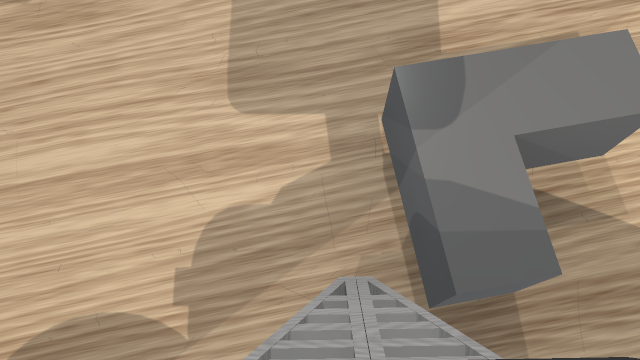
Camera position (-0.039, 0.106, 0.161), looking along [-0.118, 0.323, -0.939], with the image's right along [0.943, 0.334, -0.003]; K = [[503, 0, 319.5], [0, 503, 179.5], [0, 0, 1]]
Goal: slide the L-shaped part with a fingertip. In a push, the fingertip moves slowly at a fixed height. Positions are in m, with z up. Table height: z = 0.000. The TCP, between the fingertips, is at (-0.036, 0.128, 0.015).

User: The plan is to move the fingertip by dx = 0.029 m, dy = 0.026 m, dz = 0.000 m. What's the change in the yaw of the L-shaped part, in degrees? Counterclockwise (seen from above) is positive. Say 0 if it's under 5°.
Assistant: 27
